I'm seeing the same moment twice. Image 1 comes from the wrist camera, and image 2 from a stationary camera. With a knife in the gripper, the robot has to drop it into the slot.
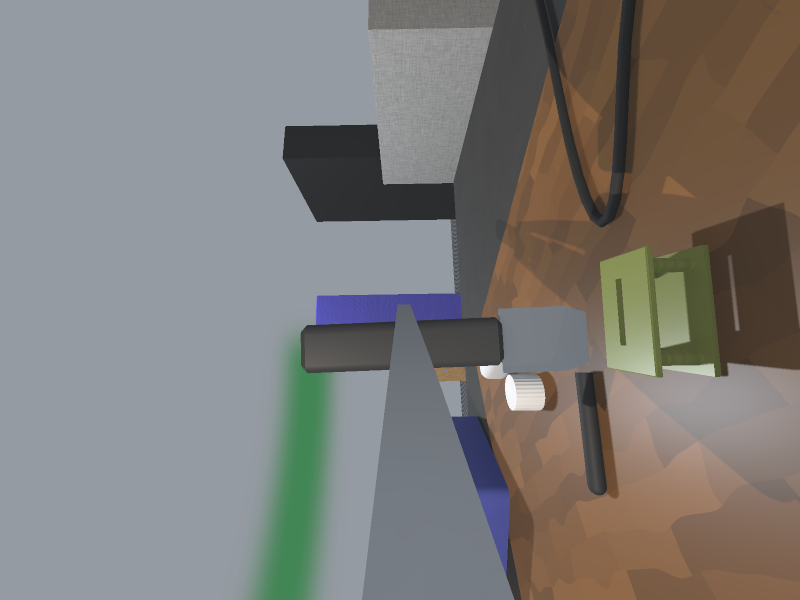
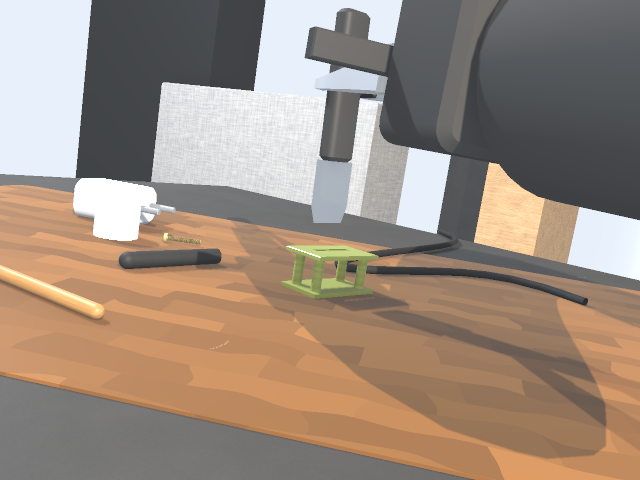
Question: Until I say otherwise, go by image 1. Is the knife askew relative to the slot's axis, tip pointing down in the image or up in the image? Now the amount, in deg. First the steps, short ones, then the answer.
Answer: Tip at (587, 336)
50 mm back along its center line: (446, 342)
If it were straight, that would be at (446, 339)
The difference has a component of 3.8 px down in the image
At about 2.82 px/mm, that's 3.8 / 2.82 = 1.3 mm
Its rear end leans asin(1.3 / 50) = 1° that way, so its tip points up in the image
So: Up, 1°
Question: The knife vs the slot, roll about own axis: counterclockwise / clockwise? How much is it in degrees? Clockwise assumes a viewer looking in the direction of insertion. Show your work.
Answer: Across its tip, its midline runs from (585, 311) to (589, 362)
Matched to the slot, that would run from (584, 311) to (589, 362)
So it's rolled about 1° clockwise
So: Clockwise, 1°
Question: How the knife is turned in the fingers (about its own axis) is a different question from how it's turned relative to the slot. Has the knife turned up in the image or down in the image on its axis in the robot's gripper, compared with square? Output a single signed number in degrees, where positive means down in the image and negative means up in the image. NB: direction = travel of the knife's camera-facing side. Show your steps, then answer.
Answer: Across its tip, its midline runs from (585, 311) to (589, 362)
Square in the fingers, that would run from (590, 313) to (583, 359)
So it's rolled about 23° up in the image
So: -23
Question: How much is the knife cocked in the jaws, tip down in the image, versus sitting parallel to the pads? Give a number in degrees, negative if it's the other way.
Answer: -3
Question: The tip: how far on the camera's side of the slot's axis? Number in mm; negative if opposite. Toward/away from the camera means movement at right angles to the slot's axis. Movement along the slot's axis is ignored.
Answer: +2.7
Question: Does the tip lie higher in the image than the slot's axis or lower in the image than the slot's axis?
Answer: Lower
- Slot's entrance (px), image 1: (620, 311)
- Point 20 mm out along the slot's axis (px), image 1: (566, 312)
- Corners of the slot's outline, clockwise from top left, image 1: (615, 279), (621, 278), (626, 345), (620, 345)
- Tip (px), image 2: (327, 223)
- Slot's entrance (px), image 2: (331, 249)
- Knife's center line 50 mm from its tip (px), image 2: (340, 121)
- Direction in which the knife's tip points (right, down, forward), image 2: [-0.12, 0.98, 0.16]
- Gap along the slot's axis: 14.4 mm
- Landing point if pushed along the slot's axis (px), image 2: (322, 251)
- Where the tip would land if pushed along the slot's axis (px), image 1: (627, 336)
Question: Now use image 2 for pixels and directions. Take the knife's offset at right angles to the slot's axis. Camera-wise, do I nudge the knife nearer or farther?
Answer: farther
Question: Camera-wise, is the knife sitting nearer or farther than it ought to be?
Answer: nearer
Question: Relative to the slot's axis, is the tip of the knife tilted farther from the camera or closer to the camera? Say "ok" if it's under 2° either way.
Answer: ok
